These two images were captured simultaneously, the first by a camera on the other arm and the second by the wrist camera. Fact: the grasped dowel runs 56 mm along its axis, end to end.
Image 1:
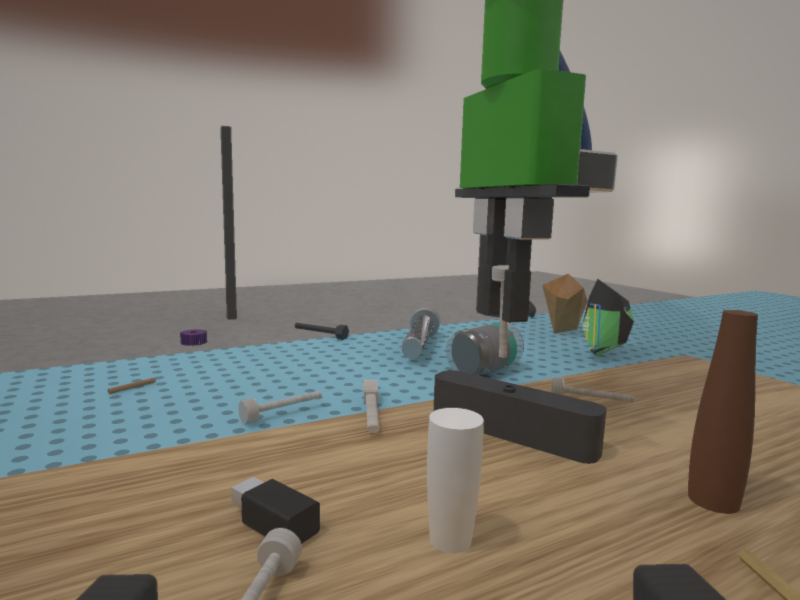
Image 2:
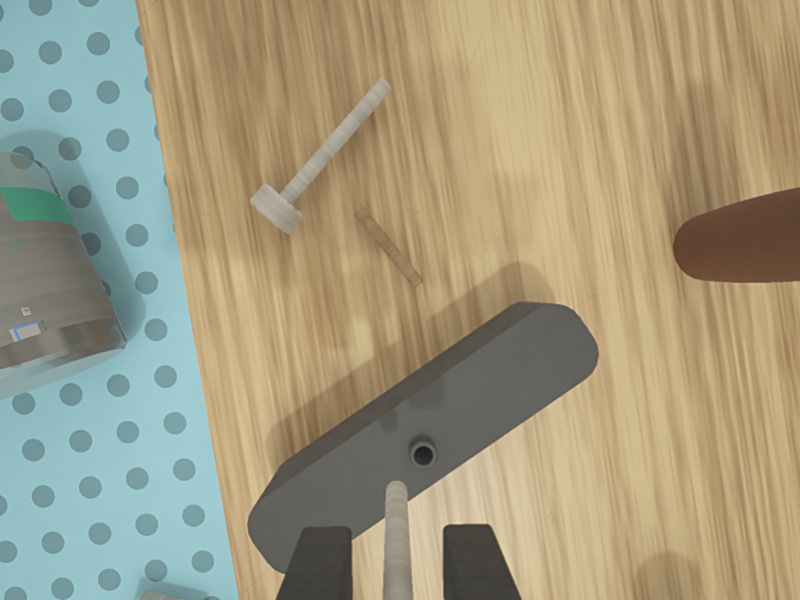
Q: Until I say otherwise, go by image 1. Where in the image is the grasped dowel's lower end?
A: (502, 356)
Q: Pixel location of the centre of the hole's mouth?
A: (509, 386)
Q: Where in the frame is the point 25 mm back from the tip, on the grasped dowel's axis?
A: (503, 317)
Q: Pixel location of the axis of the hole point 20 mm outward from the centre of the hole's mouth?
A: (511, 355)
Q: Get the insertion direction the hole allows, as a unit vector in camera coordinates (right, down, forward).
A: [-0.03, 0.98, 0.18]
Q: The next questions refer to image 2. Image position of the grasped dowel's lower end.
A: (396, 490)
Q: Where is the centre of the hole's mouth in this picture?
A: (423, 455)
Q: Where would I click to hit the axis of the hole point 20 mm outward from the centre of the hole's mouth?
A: (429, 489)
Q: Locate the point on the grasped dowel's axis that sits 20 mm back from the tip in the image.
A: (397, 545)
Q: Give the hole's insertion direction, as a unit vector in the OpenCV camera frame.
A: [-0.01, -0.02, 1.00]
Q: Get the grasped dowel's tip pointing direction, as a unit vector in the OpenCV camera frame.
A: [-0.01, -0.06, 1.00]
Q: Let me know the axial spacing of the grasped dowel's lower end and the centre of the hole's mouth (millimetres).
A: 17
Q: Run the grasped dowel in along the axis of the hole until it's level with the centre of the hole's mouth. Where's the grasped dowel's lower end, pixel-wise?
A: (396, 461)
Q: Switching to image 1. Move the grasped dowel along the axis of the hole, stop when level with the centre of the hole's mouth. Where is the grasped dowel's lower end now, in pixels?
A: (501, 383)
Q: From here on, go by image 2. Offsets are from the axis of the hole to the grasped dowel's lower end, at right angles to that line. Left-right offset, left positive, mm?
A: 7 mm
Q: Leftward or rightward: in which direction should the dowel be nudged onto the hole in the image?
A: Rightward
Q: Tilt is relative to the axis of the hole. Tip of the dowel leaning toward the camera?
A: Yes
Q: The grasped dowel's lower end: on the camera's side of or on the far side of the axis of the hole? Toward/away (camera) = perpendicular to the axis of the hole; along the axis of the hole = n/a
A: Far side
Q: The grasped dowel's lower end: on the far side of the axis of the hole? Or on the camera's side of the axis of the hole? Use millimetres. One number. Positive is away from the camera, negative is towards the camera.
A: 1
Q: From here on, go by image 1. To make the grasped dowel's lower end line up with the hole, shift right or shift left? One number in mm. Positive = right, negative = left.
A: 5
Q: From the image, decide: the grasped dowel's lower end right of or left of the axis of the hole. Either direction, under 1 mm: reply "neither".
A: Left
